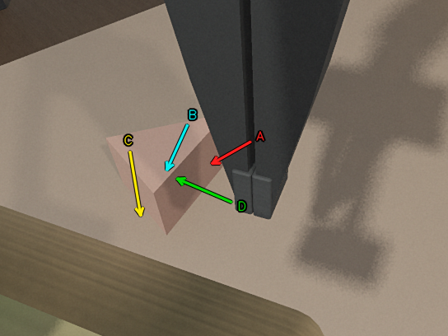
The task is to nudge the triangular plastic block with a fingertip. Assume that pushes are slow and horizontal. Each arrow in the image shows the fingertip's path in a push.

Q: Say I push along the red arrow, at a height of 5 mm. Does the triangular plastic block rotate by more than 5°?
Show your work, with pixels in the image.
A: The push goes from (250, 141) to (212, 163).
In the image, it goes mostly left.
The center of mass is at (168, 169). Projected to the push's height, it's at (172, 184).
The push's line passes through the center of mass.
Pushing left, through the center of mass, slides it with almost no turn.
Answer: No.
